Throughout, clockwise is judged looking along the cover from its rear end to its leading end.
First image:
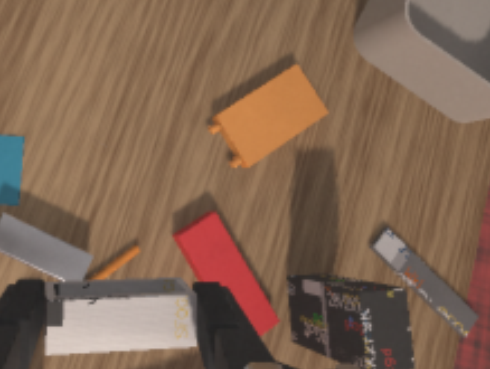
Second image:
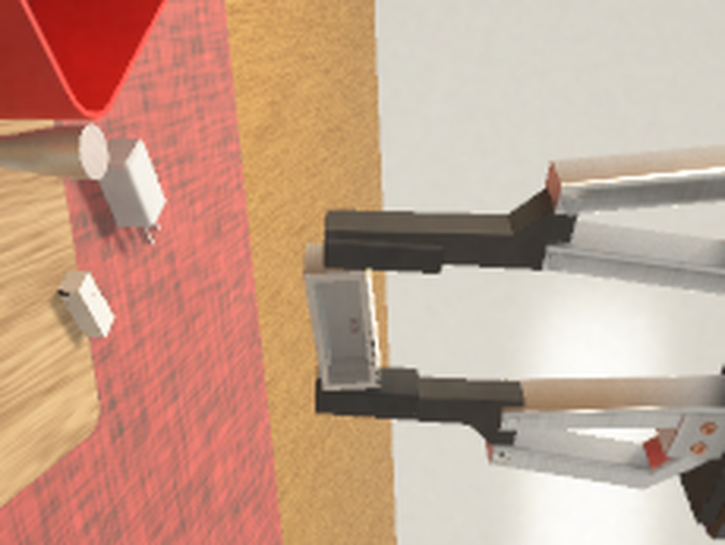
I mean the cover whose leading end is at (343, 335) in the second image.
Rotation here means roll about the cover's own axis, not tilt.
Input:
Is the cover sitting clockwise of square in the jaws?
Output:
yes
